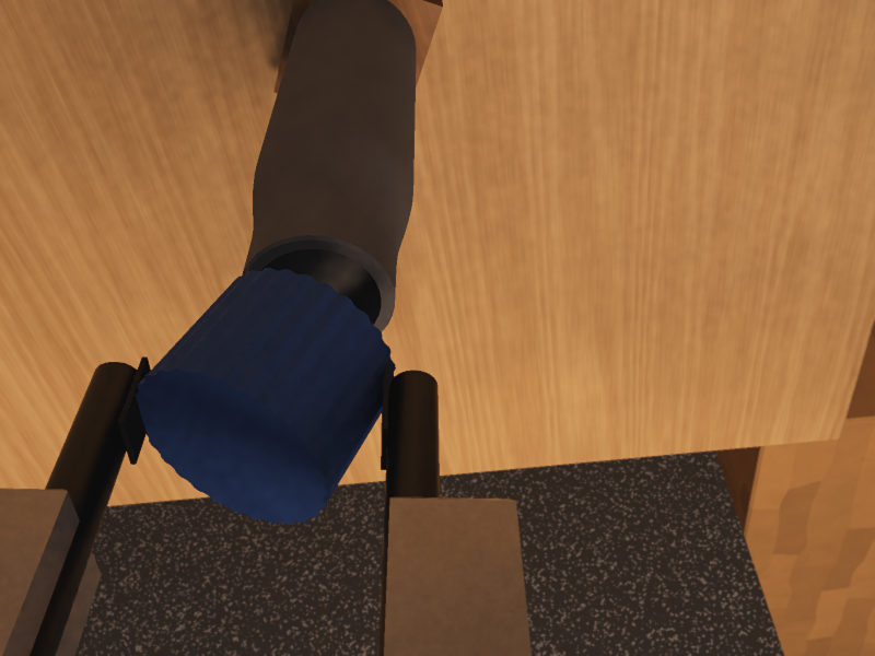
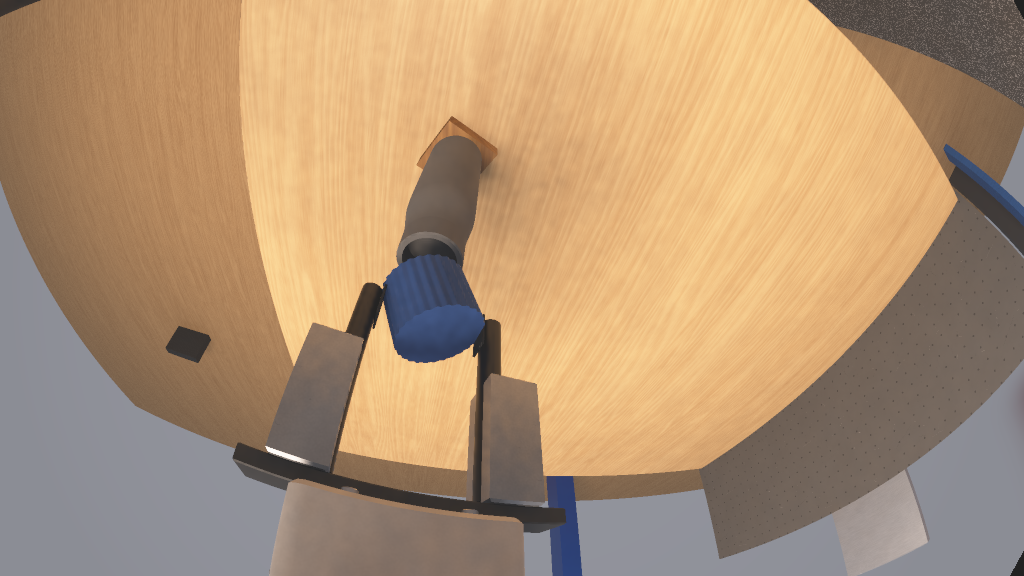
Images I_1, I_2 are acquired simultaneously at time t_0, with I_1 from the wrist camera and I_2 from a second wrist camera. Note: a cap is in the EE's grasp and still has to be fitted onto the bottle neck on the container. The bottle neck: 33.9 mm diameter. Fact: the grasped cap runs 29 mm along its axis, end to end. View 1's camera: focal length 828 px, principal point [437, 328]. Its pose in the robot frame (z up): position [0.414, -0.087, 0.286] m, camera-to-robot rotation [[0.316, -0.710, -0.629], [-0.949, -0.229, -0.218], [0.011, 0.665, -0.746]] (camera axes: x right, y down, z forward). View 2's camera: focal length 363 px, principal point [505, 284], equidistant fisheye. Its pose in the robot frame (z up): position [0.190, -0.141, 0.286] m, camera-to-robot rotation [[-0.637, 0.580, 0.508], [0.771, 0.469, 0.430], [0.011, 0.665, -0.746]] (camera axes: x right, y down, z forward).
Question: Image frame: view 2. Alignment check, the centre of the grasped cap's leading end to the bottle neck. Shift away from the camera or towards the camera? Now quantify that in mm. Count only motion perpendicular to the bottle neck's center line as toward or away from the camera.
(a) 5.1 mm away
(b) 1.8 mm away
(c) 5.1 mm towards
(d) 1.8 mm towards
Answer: d

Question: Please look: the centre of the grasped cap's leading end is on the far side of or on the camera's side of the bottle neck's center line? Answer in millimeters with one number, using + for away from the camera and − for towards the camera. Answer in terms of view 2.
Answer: 1.8

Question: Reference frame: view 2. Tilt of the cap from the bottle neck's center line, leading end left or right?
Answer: Left

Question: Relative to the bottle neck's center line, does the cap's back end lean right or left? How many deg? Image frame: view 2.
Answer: Right, 22.8°
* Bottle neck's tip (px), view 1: [317, 300]
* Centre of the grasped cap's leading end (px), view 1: [307, 347]
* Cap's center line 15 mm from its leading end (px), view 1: [269, 398]
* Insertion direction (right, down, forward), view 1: [-0.01, -0.67, 0.75]
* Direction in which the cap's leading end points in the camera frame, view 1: [0.38, -0.63, 0.68]
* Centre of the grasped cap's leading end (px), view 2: [423, 286]
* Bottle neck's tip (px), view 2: [429, 261]
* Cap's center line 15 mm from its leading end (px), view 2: [431, 311]
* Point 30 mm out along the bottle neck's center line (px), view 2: [419, 303]
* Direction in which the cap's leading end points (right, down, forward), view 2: [-0.38, -0.71, 0.60]
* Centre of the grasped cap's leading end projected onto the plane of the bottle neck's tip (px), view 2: [428, 263]
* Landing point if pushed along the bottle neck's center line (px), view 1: [315, 294]

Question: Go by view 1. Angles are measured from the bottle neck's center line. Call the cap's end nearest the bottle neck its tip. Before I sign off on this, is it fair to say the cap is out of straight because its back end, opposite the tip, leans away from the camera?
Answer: Yes

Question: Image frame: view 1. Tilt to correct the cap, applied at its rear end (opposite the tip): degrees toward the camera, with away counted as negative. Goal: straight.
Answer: 5.9°

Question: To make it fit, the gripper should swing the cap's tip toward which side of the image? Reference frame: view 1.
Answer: Left

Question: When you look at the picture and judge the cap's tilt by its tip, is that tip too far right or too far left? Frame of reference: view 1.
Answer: The tip is too far right.
